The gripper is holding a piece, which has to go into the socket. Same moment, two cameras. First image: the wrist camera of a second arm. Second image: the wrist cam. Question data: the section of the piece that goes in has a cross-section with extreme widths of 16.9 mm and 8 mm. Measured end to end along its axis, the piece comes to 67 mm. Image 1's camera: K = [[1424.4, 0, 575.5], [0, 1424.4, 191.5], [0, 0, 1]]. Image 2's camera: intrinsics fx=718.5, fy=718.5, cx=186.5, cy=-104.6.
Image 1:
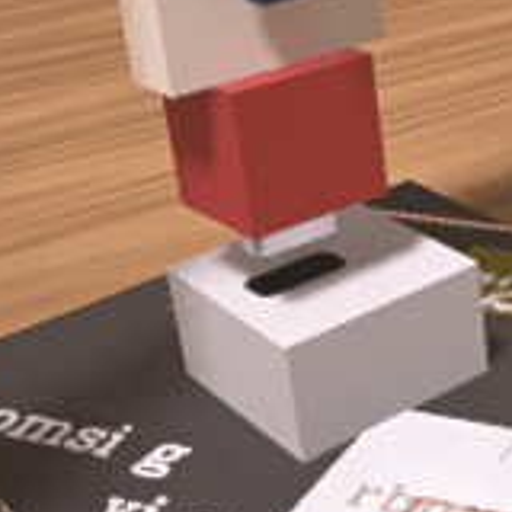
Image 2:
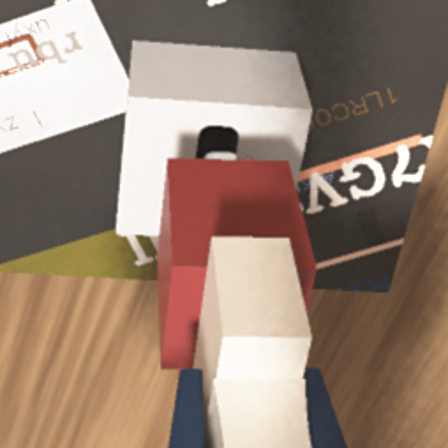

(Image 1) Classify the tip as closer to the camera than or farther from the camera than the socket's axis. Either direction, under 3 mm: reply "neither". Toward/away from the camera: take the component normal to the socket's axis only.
neither
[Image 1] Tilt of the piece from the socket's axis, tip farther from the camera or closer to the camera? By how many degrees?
closer, 3°
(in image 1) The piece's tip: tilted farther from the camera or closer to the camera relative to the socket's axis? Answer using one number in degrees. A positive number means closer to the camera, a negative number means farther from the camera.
3
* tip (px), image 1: (290, 237)
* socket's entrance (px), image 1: (295, 273)
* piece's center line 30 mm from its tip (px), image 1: (265, 73)
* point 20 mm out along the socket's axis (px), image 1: (279, 170)
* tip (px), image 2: (217, 181)
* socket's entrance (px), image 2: (215, 157)
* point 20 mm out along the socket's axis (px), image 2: (221, 227)
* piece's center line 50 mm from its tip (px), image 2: (250, 427)
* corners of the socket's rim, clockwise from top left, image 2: (199, 124), (240, 126), (230, 190), (191, 187)
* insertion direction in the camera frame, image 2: [-0.03, -0.37, 0.93]
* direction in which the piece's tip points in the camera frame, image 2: [-0.06, -0.40, 0.92]
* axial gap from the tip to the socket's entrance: 7.0 mm
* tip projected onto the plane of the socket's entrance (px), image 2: (215, 158)
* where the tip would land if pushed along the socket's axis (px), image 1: (296, 273)
